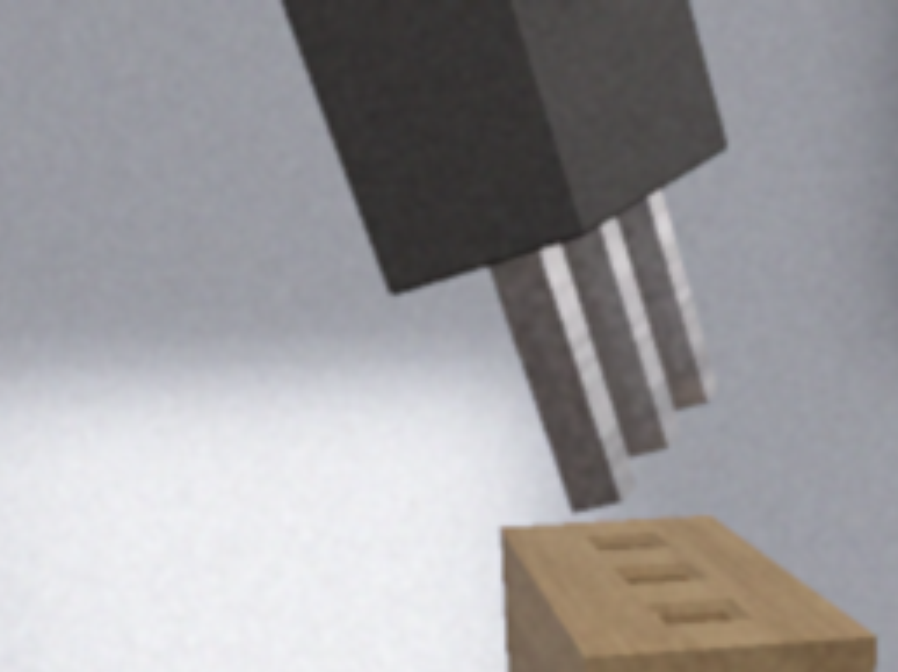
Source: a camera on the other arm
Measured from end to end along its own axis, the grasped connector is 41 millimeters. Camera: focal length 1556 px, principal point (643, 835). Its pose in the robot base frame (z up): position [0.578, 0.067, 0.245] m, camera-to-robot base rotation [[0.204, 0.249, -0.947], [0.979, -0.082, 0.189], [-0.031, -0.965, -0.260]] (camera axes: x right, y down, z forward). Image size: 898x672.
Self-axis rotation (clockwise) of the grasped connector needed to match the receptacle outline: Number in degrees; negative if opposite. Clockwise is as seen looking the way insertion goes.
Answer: -29
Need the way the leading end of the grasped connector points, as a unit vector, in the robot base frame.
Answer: [-0.12, 0.30, -0.94]
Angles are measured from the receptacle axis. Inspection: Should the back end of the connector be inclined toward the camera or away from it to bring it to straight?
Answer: The back end should be inclined 4° away from the camera.
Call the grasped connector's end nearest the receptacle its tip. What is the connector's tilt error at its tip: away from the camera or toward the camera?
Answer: The tip is off by 4° away from the camera.
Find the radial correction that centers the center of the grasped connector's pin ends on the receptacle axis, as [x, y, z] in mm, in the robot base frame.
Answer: [2.0, 0.0, -0.2]
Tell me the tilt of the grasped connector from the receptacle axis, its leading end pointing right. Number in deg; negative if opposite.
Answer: 17
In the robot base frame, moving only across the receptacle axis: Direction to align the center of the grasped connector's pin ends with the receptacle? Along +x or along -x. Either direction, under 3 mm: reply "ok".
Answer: ok
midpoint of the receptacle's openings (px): (659, 573)
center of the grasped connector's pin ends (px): (652, 446)
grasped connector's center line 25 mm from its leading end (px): (539, 82)
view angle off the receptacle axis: 77°
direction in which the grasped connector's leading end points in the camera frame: [0.30, 0.86, 0.42]
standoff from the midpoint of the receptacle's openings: 9 mm
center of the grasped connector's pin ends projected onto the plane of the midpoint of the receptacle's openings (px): (653, 567)
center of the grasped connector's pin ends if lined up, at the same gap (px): (657, 450)
